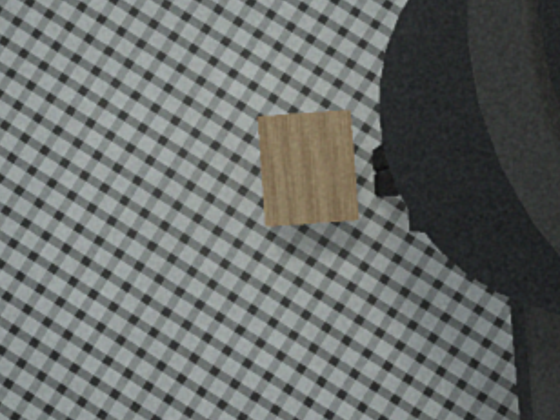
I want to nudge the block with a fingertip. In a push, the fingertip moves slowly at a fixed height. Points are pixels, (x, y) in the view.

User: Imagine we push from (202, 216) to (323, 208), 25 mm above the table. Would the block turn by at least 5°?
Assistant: Yes

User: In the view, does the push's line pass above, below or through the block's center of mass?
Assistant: Below it

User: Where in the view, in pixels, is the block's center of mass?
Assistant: (303, 174)

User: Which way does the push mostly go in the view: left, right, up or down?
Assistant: right
